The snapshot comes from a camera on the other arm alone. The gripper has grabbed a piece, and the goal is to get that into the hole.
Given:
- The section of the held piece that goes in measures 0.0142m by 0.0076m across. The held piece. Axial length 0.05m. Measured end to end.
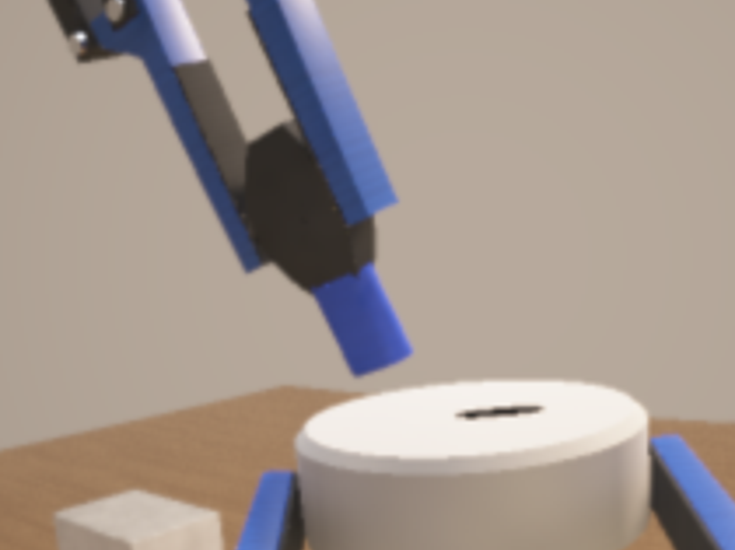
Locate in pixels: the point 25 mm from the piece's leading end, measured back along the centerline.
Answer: (327, 248)
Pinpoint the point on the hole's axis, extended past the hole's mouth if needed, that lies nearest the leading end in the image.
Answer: (498, 386)
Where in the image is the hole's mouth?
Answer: (499, 411)
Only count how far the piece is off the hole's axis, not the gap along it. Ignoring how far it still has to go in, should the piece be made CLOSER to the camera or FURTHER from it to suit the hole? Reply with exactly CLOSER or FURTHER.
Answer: CLOSER
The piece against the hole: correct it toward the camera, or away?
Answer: toward the camera
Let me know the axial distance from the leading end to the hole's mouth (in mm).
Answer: 4.3
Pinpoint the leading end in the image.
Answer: (383, 365)
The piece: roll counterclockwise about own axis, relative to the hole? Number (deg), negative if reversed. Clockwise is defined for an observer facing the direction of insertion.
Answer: -34
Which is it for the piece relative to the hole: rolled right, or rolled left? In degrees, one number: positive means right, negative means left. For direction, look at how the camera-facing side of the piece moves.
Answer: -34
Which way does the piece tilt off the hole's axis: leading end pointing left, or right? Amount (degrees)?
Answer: 21° right
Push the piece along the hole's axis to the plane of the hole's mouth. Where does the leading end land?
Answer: (385, 386)
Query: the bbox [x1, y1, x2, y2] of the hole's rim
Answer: [454, 404, 545, 419]
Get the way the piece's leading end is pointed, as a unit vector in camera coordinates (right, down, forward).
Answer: [0.42, 0.90, 0.08]
